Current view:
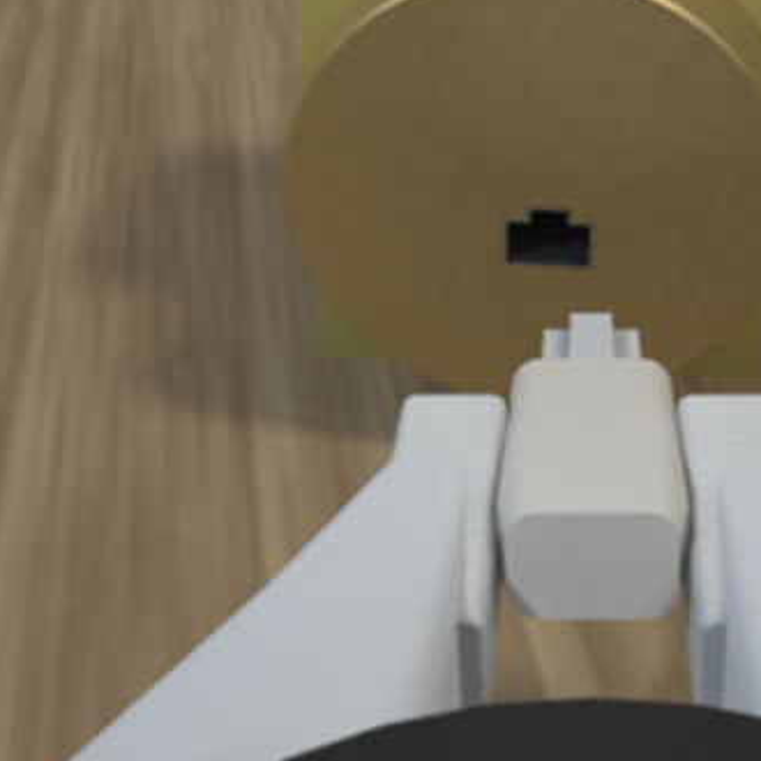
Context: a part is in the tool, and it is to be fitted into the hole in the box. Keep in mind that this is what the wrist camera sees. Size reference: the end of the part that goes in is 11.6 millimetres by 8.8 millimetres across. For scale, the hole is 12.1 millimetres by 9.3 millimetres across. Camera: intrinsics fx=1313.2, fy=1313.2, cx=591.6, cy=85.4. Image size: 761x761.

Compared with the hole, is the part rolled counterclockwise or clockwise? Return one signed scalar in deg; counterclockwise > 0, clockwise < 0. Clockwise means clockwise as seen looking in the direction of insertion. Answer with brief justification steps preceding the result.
Across its tip, its midline runs from [545, 353] to [637, 353]
Matched to the hole, that would run from [545, 351] to [637, 355]
So it's rolled about 3° counterclockwise
=> 3
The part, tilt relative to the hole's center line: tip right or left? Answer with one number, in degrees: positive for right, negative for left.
-1
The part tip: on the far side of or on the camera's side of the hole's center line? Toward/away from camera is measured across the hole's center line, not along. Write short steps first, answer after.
Tip at [591, 353], hole at [548, 243]
Gap along the axis ≈ 26.4 mm
Pushed straight in, it lands at [598, 238]
Its miss has a component of 9.7 px towards the camera
Scale that way ≈ 5.84 px/mm
Offset = 9.7 / 5.84 = 1.7 mm
=> camera's side
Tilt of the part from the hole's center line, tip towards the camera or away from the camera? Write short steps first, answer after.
Tip at [591, 353]
30 mm back along its center line: [592, 470]
If it were straight, that would be at [580, 532]
The difference has a component of 55.1 px towards the camera
At about 7.23 px/mm, that's 55.1 / 7.23 = 7.6 mm
Its rear end leans asin(7.6 / 30) = 15° that way, so its tip points away from the camera
=> away
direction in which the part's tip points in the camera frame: [0.00, -0.20, 0.98]
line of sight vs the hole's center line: 33°
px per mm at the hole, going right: 6.9
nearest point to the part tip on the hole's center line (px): [534, 359]
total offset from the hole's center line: 7.3 mm
